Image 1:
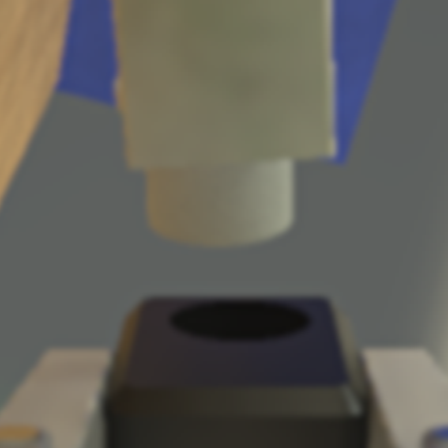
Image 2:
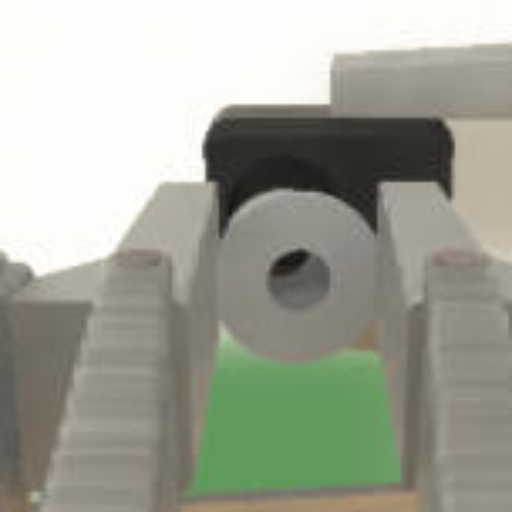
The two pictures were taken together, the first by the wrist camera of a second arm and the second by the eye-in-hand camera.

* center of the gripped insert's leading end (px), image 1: (219, 217)
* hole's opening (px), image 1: (240, 319)
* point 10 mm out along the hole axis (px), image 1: (240, 239)
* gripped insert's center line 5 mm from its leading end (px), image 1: (219, 177)
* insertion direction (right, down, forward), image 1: [0.00, 0.92, 0.39]
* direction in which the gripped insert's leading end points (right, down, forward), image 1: [0.01, 0.85, 0.53]
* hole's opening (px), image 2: (283, 211)
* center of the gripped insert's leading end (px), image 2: (281, 248)
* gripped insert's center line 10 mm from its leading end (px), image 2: (292, 267)
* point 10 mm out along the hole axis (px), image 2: (282, 227)
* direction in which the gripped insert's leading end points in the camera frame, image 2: [-0.15, -0.29, 0.94]
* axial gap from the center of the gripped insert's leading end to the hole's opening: 12.5 mm
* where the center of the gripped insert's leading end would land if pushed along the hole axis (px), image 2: (282, 227)
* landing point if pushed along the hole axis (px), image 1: (220, 319)

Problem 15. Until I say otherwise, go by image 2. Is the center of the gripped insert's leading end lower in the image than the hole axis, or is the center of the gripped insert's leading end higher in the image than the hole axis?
lower

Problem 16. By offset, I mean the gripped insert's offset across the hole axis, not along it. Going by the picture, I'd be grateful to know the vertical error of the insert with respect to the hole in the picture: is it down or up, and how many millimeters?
Down, 2.5 mm

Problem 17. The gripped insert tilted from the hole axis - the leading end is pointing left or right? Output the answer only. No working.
left
